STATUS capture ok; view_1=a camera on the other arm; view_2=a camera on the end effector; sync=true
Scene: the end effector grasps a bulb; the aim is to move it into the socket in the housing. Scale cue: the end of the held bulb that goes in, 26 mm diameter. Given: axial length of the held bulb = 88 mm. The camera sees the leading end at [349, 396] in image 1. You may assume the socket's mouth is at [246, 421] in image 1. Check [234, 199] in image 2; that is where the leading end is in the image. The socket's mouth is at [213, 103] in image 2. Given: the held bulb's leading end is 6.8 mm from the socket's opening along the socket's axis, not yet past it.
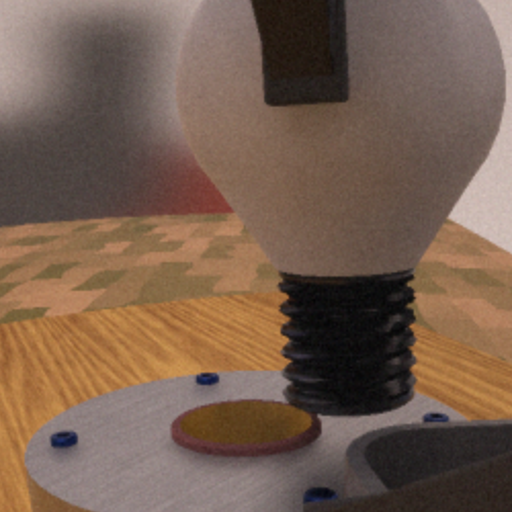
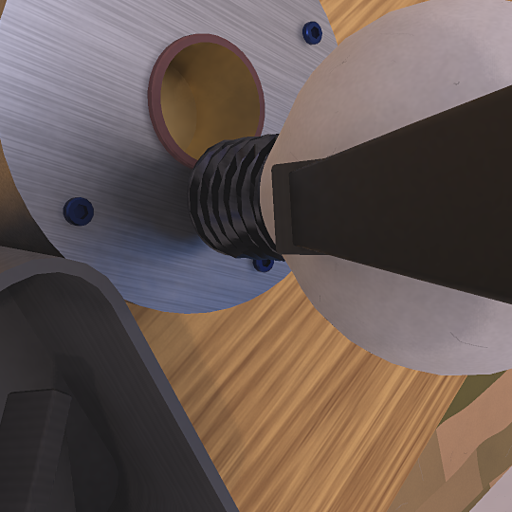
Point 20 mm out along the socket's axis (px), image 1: [244, 324]
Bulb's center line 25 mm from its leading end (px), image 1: [346, 269]
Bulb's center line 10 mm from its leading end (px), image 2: [262, 198]
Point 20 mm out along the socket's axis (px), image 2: [271, 96]
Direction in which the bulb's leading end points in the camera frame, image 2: [-0.69, -0.04, 0.72]
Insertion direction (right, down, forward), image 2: [-0.71, -0.08, 0.70]
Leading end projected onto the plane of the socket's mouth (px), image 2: [216, 198]
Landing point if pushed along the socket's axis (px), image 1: [348, 429]

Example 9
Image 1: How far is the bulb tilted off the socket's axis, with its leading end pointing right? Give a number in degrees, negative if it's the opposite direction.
3

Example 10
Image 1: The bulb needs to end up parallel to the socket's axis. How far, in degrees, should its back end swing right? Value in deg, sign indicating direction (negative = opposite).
3

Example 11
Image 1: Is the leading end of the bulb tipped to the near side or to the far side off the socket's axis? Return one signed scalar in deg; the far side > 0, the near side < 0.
1

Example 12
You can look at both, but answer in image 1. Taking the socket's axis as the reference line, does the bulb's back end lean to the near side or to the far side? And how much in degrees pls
1 deg to the near side

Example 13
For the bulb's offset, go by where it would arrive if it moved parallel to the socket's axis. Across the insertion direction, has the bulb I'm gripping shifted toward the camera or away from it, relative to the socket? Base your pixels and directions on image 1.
It has shifted toward the camera.

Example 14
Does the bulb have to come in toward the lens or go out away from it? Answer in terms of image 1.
out

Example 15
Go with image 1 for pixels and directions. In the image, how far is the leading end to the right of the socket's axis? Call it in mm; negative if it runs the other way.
20
